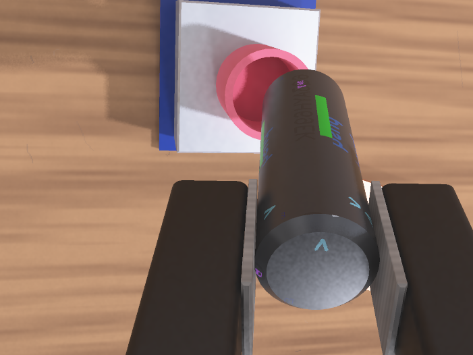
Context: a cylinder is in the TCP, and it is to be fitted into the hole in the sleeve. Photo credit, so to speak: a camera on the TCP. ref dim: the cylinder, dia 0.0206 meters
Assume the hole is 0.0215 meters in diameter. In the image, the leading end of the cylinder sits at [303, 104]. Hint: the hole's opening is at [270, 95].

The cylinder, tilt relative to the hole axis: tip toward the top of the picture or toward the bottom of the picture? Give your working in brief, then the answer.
Tip at [303, 104]
50 mm back along its center line: [313, 226]
If it were straight, that would be at [376, 150]
The difference has a component of 77.4 px toward the bottom of the picture
At about 5.44 px/mm, that's 77.4 / 5.44 = 14.2 mm
Its rear end leans asin(14.2 / 50) = 16° that way, so its tip points toward the top of the picture
Final answer: up
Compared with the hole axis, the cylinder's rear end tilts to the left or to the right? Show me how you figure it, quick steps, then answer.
Tip at [303, 104]
50 mm back along its center line: [313, 226]
If it were straight, that would be at [376, 150]
The difference has a component of 54.6 px to the left
At about 5.45 px/mm, that's 54.6 / 5.45 = 10.0 mm
Its rear end leans asin(10.0 / 50) = 12° that way, so its tip points to the right
Final answer: left
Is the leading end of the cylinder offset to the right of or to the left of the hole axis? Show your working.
Tip at [303, 104], hole at [270, 95]
Gap along the axis ≈ 17.2 mm
Pushed straight in, it lands at [288, 94]
Its miss has a component of 17.2 px to the right
Scale that way ≈ 3.49 px/mm
Offset = 17.2 / 3.49 = 4.9 mm
Final answer: right
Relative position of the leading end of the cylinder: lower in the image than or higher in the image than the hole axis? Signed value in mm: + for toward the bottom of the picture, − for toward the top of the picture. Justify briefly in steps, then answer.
Tip at [303, 104], hole at [270, 95]
Gap along the axis ≈ 17.2 mm
Pushed straight in, it lands at [288, 94]
Its miss has a component of 0.6 px toward the top of the picture
Scale that way ≈ 3.55 px/mm
Offset = 0.6 / 3.55 = 0.2 mm
Final answer: -0.2
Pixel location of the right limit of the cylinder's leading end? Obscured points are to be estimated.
[335, 105]
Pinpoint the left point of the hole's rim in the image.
[232, 97]
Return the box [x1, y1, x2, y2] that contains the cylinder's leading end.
[270, 73, 336, 132]
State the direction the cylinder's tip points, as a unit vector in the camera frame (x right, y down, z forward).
[-0.01, -0.52, 0.85]
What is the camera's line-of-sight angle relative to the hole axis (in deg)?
14 degrees
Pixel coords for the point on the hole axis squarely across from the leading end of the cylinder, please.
[284, 105]
